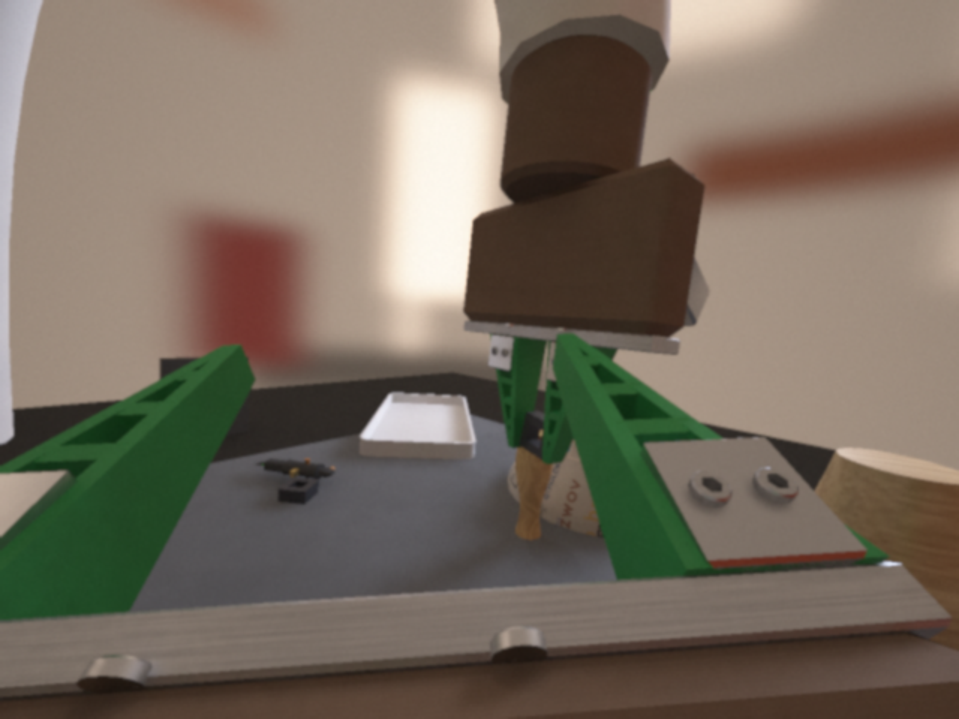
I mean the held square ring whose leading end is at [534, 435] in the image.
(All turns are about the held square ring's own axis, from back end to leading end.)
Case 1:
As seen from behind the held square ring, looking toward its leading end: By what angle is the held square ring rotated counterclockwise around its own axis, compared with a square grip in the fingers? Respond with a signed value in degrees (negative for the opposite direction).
8
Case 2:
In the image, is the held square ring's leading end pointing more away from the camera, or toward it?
toward
